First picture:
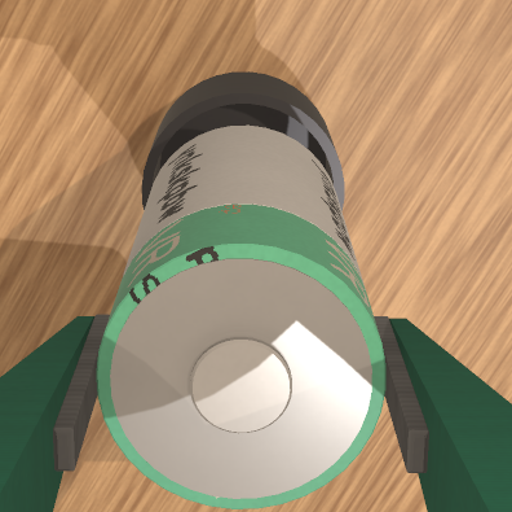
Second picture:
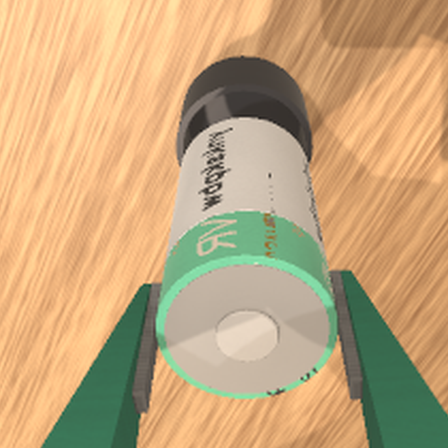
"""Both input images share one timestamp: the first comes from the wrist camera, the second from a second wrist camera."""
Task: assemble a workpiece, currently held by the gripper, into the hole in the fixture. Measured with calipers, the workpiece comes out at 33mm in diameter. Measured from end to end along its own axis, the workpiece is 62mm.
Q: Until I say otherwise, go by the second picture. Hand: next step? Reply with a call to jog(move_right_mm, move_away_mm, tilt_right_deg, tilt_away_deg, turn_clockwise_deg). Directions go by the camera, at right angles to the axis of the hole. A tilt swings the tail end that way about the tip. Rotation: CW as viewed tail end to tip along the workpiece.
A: jog(0.0, -0.1, 0, 0, 0)
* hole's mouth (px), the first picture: (243, 193)
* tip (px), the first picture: (243, 219)
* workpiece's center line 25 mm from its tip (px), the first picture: (242, 270)
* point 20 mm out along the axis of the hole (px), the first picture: (242, 226)
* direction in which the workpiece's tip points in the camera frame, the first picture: [0.00, -0.26, 0.97]
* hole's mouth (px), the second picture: (244, 149)
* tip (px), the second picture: (244, 176)
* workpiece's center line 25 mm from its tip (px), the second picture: (245, 227)
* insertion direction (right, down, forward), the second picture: [-0.01, -0.48, 0.88]
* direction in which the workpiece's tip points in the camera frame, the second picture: [-0.01, -0.48, 0.88]
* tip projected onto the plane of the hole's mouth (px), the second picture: (244, 149)
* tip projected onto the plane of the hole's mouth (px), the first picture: (243, 192)
